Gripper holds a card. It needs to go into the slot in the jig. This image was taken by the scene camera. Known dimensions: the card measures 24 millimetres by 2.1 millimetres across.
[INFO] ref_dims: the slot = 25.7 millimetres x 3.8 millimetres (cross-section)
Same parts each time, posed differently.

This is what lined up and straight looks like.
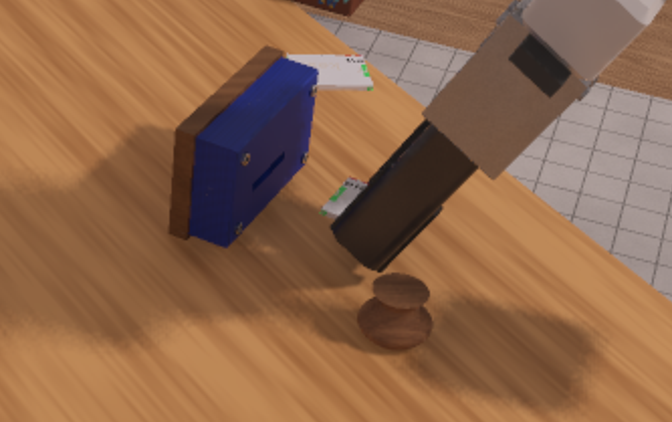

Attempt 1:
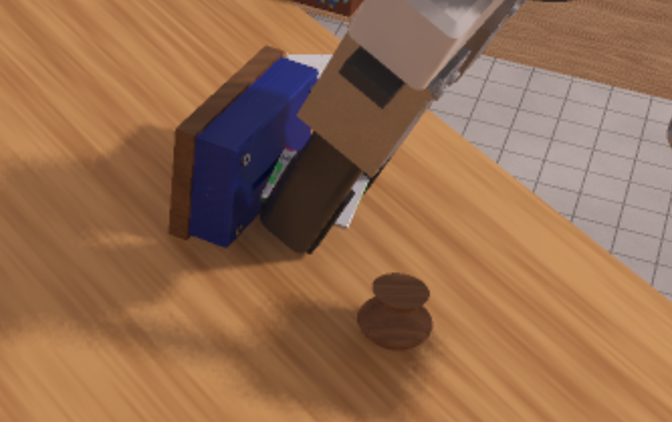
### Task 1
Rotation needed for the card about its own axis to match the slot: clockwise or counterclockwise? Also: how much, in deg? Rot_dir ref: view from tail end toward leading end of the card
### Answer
clockwise, 16.8 deg

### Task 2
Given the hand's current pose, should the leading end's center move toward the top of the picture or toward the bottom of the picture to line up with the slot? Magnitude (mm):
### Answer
up, 0.1 mm

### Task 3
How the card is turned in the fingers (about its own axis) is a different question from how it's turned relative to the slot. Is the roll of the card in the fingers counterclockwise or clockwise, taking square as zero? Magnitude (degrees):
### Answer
counterclockwise, 5.3 deg

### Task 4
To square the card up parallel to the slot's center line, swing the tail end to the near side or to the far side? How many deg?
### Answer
near side, 9.1 deg

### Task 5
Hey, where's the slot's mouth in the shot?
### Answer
(268, 171)

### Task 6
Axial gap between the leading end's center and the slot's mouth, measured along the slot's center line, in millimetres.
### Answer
1.5 mm

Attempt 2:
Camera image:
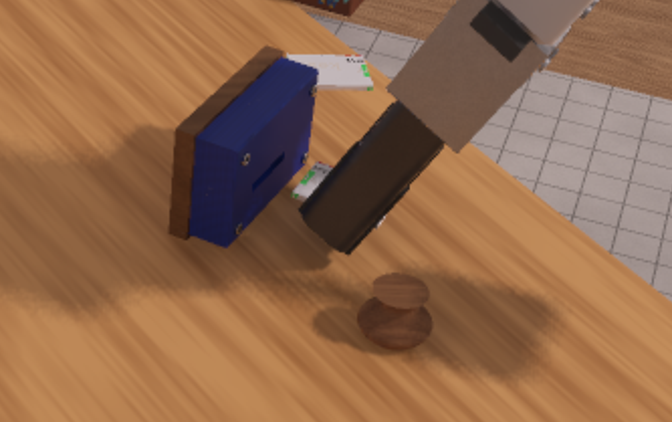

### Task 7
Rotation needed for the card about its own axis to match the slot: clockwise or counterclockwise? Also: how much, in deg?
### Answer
counterclockwise, 2.1 deg

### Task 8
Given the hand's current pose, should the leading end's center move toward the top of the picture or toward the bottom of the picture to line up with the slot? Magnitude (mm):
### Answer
down, 1.8 mm

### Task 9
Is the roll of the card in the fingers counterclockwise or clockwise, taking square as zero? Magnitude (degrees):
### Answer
clockwise, 0.1 deg

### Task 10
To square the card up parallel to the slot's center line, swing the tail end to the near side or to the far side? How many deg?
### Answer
near side, 4.9 deg

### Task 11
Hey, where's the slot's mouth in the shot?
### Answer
(268, 171)

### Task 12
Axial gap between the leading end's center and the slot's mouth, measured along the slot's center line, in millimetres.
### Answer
12.7 mm

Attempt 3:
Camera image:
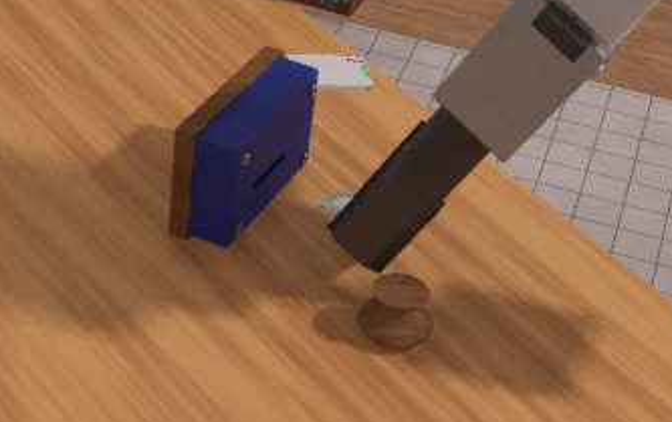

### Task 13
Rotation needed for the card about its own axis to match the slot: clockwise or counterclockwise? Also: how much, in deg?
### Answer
counterclockwise, 18.6 deg

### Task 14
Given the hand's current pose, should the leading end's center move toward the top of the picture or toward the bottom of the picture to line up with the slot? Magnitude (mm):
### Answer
up, 2.1 mm

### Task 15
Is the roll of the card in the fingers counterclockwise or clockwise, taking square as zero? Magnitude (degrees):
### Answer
clockwise, 12.4 deg

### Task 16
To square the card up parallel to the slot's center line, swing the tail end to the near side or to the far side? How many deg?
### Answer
near side, 2.1 deg

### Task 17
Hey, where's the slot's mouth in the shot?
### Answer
(268, 171)

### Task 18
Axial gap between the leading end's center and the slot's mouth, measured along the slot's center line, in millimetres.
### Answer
26.9 mm

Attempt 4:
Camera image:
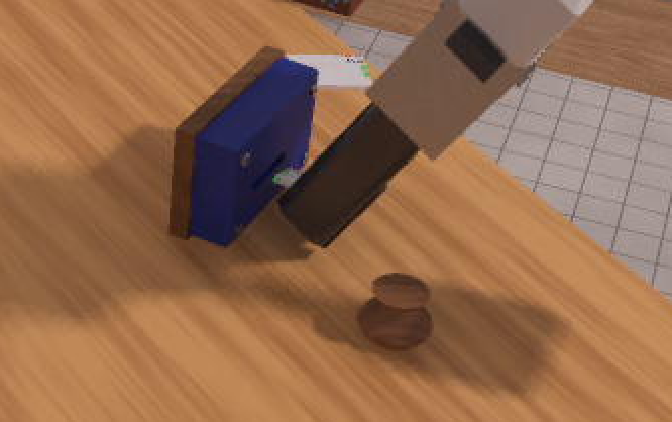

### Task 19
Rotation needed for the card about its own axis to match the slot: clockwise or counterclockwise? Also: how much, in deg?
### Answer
counterclockwise, 24.1 deg

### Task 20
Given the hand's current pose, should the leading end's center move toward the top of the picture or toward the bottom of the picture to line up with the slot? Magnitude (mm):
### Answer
down, 0.6 mm

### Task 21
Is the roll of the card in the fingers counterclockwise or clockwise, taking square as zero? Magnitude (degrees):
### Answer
clockwise, 24.5 deg

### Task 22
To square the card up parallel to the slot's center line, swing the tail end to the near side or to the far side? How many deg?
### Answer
near side, 9.0 deg

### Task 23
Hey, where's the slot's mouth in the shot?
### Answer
(268, 171)

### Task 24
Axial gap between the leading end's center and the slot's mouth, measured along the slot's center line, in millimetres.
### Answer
4.6 mm

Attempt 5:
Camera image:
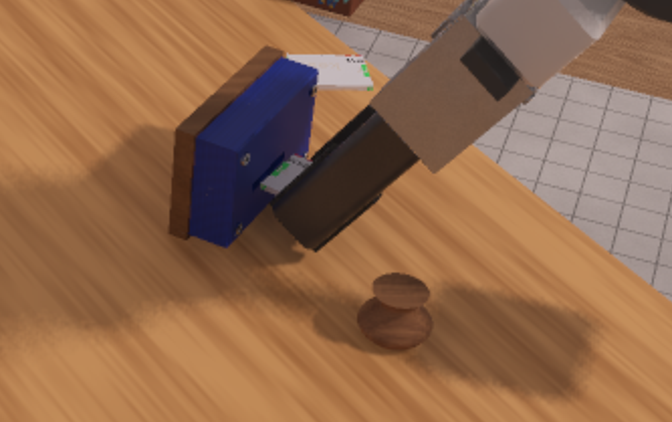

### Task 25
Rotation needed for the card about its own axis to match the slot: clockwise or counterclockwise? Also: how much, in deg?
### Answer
0.0 deg

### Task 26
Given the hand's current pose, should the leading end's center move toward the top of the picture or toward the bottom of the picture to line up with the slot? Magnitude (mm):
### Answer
down, 1.3 mm

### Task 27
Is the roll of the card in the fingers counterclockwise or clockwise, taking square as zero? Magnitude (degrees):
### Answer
0.0 deg

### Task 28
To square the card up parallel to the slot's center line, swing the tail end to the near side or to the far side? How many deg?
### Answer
far side, 3.1 deg

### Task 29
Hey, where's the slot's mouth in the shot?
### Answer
(268, 171)

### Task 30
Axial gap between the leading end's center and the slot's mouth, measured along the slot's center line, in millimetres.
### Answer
2.2 mm

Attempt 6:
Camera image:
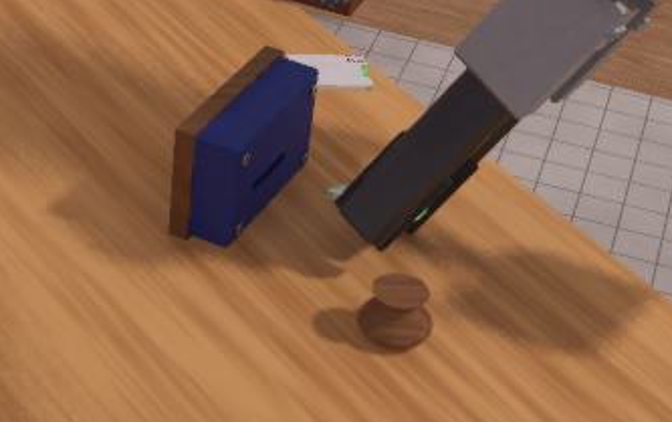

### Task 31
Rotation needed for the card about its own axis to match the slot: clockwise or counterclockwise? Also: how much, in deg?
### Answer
counterclockwise, 24.8 deg

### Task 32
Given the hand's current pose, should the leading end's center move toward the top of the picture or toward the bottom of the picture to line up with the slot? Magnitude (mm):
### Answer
down, 1.5 mm

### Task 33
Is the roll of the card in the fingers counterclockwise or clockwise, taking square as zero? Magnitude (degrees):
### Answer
clockwise, 4.5 deg

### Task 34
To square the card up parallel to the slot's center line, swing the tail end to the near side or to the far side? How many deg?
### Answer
near side, 6.0 deg

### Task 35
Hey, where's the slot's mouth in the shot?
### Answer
(268, 171)

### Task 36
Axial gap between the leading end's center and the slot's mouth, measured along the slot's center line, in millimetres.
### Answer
23.8 mm

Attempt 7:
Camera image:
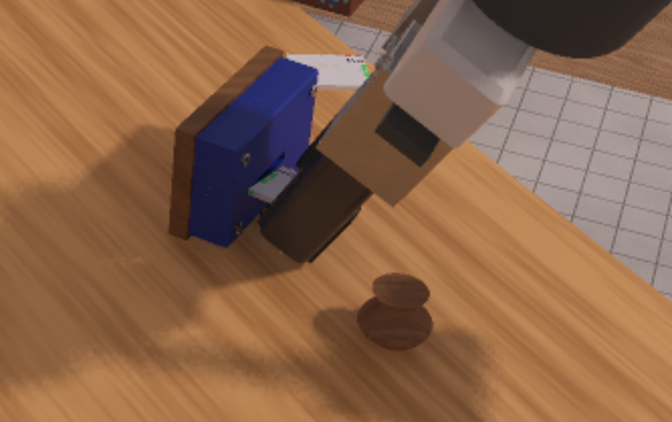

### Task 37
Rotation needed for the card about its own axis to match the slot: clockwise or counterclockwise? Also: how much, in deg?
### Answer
counterclockwise, 6.2 deg

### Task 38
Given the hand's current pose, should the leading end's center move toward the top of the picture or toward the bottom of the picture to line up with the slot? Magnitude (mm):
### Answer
up, 2.9 mm

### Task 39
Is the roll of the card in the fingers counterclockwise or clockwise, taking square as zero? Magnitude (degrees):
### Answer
clockwise, 20.8 deg

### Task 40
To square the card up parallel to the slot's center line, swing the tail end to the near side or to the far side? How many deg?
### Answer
far side, 4.9 deg

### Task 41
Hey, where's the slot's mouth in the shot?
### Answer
(268, 171)

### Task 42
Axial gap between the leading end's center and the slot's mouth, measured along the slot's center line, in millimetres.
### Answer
1.2 mm
